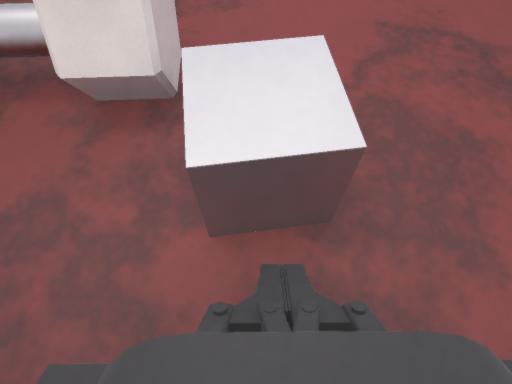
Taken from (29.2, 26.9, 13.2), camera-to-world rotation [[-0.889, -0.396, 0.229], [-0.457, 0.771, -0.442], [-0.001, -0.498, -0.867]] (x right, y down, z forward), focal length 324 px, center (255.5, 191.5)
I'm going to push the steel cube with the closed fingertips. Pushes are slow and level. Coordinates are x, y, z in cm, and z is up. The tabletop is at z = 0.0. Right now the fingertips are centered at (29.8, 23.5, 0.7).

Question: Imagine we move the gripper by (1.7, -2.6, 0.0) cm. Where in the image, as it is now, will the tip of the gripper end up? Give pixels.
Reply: (272, 206)

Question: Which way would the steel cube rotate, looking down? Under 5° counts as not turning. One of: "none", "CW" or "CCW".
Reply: none

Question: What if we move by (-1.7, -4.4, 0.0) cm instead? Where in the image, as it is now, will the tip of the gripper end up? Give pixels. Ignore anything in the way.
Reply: (359, 206)

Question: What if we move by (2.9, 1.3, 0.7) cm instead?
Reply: (197, 269)

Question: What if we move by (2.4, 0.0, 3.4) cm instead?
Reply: (219, 212)
